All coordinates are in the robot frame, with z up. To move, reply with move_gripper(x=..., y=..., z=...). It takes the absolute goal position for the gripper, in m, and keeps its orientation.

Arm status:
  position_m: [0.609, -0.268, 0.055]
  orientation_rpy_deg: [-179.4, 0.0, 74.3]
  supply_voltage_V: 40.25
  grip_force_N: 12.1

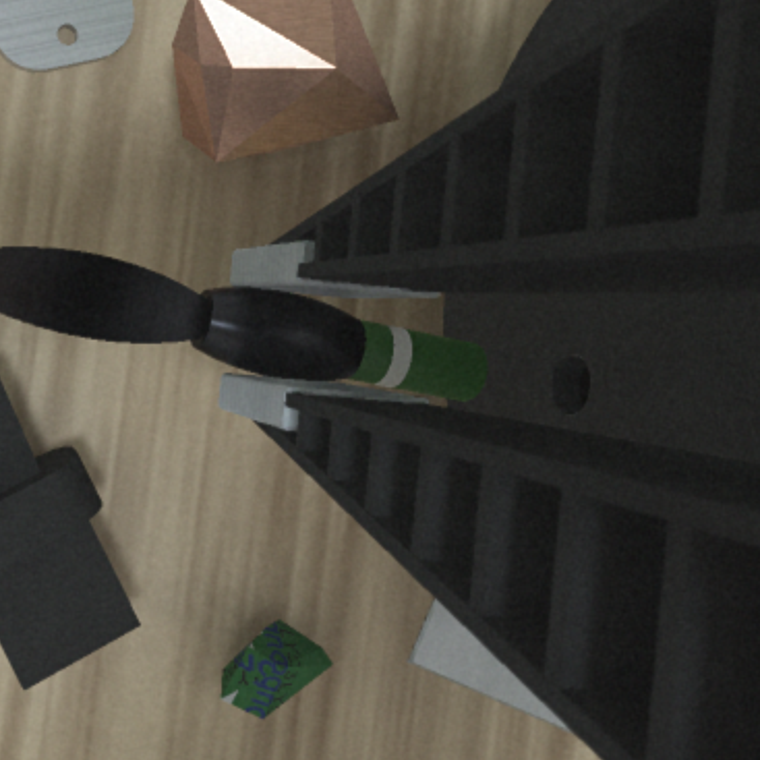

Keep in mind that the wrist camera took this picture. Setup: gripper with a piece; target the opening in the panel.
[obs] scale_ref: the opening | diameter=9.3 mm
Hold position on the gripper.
move_gripper(x=0.609, y=-0.268, z=0.055)
